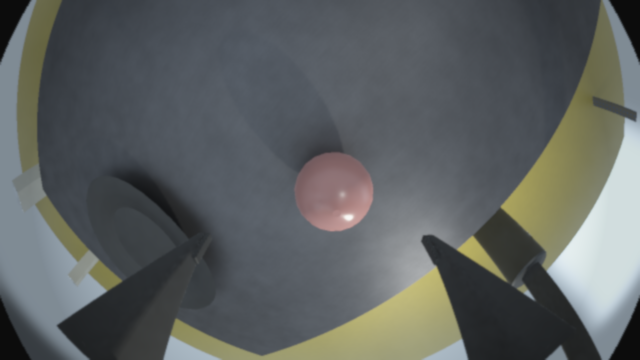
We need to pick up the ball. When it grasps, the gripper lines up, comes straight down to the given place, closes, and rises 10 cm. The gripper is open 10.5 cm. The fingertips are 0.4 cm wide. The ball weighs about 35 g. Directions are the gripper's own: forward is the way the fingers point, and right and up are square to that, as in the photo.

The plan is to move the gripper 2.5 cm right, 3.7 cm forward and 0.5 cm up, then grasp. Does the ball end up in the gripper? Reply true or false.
true

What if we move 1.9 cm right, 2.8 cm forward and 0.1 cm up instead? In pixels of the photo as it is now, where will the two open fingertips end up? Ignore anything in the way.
[258, 206] and [429, 206]

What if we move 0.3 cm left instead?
[206, 235] and [416, 238]
